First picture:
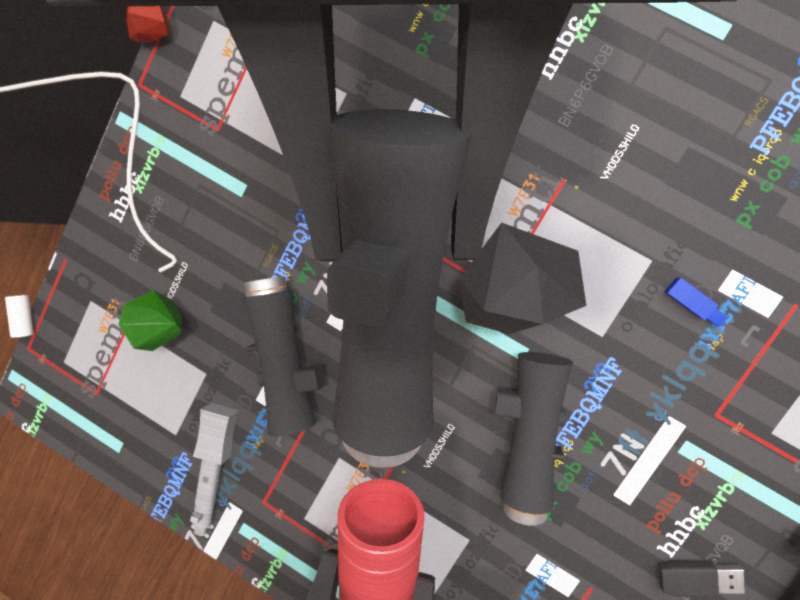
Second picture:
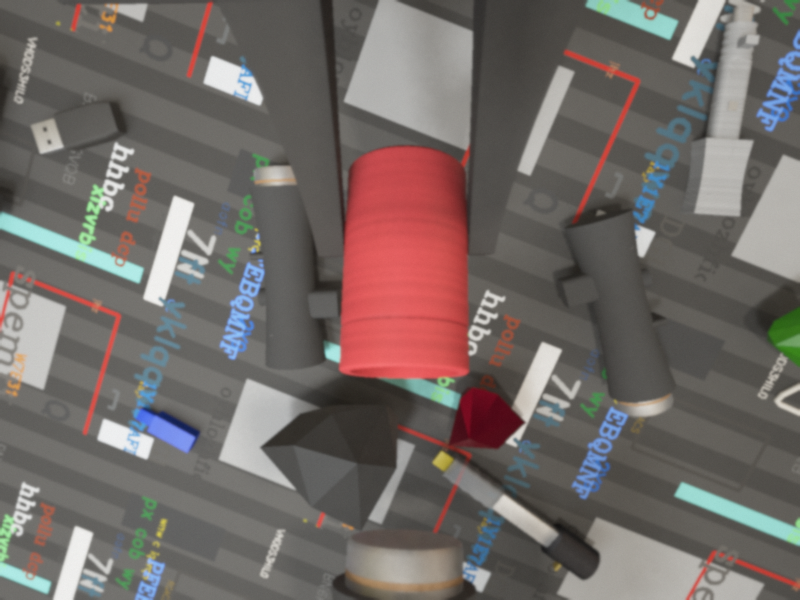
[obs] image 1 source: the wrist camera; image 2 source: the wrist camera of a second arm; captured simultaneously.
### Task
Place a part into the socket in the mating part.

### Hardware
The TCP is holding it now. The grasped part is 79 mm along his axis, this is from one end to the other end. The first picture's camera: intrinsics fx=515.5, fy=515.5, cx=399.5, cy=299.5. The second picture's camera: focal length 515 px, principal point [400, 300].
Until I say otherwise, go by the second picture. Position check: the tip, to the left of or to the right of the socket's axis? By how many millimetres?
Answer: 0.7 mm right

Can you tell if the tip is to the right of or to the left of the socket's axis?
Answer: right

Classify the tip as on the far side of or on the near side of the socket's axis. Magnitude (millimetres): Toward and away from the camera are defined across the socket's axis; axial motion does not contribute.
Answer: 0.1 mm to the near side

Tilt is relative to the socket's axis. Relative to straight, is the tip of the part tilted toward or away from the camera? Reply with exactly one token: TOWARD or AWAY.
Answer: AWAY

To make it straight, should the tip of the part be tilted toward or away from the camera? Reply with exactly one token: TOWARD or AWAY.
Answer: TOWARD

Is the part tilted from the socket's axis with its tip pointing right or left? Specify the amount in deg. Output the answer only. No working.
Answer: 1 degree right
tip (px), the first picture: [382, 437]
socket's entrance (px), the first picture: [381, 512]
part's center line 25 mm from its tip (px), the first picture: [386, 362]
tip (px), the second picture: [405, 538]
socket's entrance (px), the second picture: [404, 372]
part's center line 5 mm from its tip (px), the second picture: [404, 569]
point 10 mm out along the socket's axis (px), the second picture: [403, 425]
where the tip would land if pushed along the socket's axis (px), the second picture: [407, 372]
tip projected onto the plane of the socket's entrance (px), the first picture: [378, 512]

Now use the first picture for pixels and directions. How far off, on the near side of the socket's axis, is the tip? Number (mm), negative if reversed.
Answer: -0.1
